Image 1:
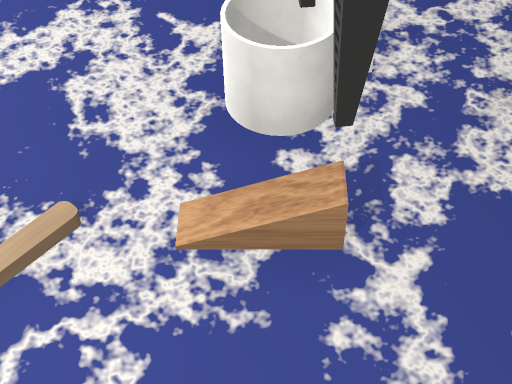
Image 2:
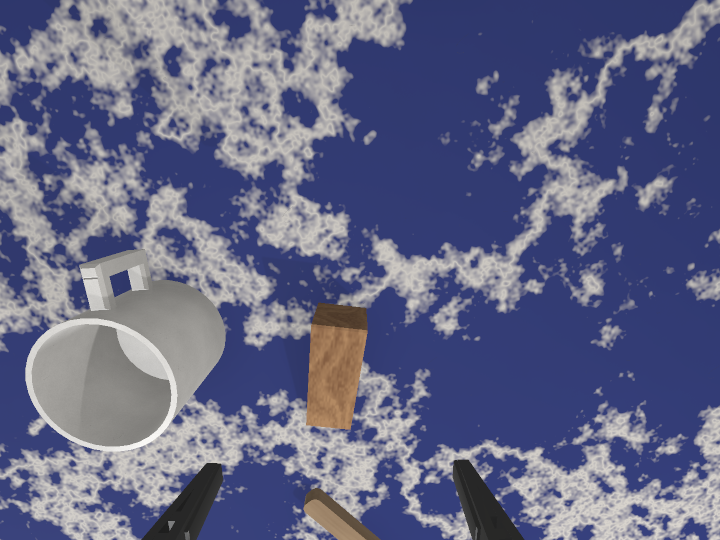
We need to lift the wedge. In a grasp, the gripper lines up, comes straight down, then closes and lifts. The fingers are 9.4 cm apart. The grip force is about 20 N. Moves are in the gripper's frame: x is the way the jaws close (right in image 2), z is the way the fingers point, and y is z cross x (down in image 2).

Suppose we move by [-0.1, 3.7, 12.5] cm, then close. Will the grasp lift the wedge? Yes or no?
Yes

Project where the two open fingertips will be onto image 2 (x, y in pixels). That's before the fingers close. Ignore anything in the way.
[286, 384] and [408, 382]

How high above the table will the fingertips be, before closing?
1.8 cm

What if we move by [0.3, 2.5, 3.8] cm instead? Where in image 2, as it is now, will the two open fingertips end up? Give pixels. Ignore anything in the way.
[259, 454] and [438, 452]

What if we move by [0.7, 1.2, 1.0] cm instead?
[248, 476] and [461, 473]

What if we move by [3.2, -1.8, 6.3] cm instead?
[316, 356] and [482, 354]

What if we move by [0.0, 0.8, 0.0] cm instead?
[224, 488] and [451, 485]

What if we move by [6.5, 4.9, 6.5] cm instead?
[375, 453] and [527, 451]

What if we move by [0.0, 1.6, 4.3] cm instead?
[255, 433] and [431, 431]

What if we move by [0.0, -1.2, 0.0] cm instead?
[219, 447] and [454, 444]

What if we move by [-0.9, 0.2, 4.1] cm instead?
[234, 414] and [415, 411]
